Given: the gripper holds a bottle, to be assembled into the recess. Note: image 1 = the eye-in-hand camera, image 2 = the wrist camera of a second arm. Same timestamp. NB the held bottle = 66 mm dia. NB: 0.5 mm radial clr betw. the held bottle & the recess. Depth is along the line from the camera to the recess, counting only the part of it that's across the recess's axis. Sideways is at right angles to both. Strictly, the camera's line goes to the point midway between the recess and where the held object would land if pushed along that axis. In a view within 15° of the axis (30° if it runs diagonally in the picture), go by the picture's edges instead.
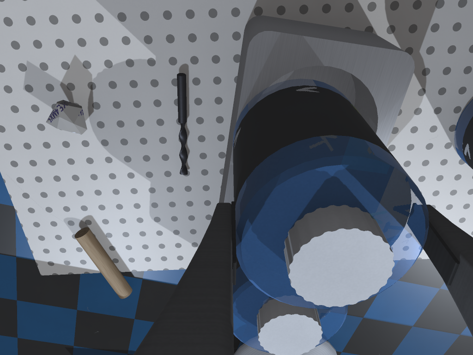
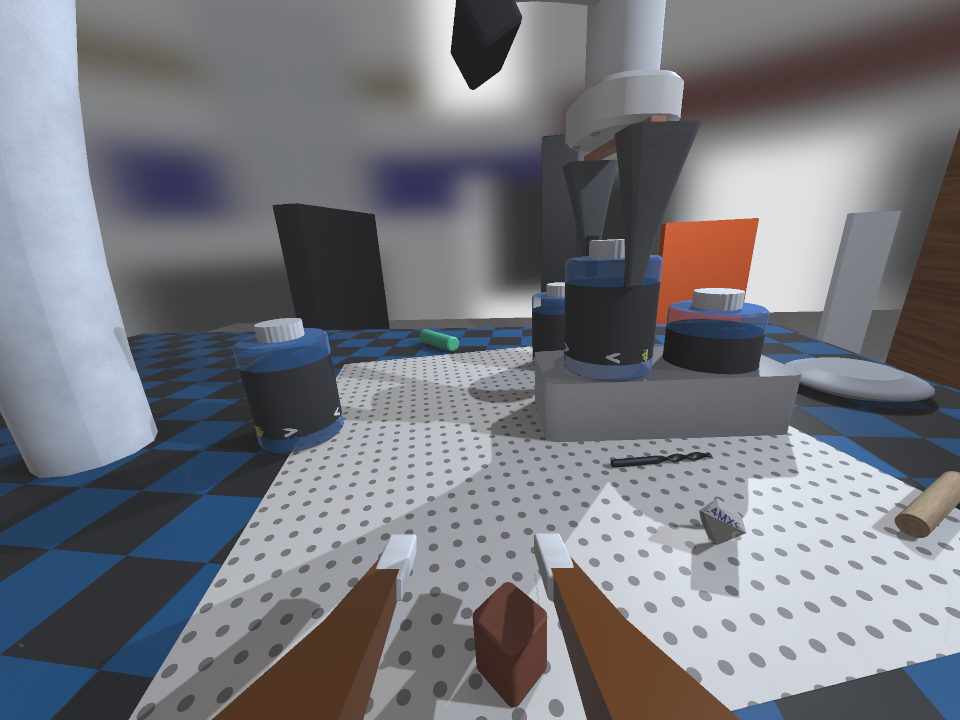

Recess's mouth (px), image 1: (312, 130)
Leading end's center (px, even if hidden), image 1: (295, 139)
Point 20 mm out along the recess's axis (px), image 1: (320, 147)
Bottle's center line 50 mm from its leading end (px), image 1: (313, 190)
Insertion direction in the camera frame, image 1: [-0.02, -0.50, 0.86]
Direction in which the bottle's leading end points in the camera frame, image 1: [-0.02, -0.50, 0.86]
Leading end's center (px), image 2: (605, 366)
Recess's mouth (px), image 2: (595, 364)
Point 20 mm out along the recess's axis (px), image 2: (596, 340)
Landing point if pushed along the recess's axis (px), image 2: (605, 366)
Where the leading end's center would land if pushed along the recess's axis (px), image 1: (295, 139)

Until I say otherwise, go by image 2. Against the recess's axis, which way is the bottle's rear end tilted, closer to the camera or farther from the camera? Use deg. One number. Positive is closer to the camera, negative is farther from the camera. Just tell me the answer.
0

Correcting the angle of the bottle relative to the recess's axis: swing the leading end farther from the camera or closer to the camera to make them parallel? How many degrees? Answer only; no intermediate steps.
0 deg

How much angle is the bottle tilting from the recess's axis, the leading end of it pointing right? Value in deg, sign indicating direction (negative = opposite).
0

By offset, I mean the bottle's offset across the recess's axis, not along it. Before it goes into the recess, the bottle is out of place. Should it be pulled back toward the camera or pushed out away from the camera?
Pushed out

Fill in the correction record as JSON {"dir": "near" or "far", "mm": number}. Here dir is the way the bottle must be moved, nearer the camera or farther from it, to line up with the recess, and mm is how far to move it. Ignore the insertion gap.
{"dir": "far", "mm": 6}

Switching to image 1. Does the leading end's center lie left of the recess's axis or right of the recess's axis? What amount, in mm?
Left, 10 mm

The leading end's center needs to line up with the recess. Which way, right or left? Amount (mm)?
Right, 10 mm
